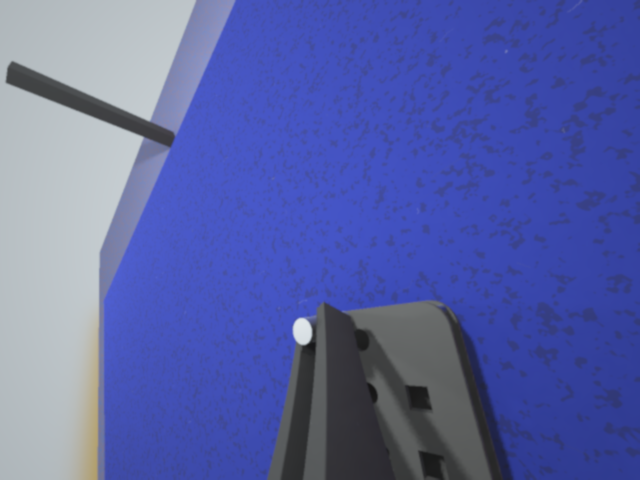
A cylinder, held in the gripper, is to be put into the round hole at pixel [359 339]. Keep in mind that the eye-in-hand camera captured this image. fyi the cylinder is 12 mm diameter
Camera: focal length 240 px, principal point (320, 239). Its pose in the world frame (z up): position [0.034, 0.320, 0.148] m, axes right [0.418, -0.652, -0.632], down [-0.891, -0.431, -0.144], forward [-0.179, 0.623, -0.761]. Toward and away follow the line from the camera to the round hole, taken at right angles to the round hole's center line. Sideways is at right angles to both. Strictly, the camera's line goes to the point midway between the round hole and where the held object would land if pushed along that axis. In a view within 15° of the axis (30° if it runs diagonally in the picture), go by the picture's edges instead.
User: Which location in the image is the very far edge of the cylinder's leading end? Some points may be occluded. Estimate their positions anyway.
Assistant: (337, 324)
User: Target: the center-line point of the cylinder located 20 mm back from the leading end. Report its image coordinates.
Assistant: (325, 326)
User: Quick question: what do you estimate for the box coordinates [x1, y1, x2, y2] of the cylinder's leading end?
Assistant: [336, 311, 353, 332]
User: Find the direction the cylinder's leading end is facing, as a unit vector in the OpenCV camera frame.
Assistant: [0.61, 0.15, 0.77]
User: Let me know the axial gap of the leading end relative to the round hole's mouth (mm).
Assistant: 0.8 mm
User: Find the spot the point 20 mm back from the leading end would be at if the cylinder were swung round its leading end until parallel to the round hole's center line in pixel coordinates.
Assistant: (324, 326)
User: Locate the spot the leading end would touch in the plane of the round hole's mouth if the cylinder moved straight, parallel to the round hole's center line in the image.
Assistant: (345, 321)
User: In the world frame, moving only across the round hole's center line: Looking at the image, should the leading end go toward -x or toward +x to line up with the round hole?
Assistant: -x
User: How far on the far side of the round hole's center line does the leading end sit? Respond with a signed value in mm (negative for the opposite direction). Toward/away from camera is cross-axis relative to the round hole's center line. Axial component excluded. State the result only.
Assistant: +6.4
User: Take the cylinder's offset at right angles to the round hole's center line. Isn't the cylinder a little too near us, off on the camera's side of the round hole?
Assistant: No
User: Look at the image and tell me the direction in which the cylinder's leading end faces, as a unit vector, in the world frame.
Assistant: [-0.02, 0.02, -1.00]
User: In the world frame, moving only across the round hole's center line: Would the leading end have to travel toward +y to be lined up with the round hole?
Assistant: no
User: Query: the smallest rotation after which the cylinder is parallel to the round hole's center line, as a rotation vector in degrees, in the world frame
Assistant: [-1, -1, 0]
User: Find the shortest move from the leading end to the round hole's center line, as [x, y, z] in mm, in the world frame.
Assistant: [-2.4, -13.2, 0.0]
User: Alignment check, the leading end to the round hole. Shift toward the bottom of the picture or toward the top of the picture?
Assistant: down
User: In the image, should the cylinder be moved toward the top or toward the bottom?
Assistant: Bottom
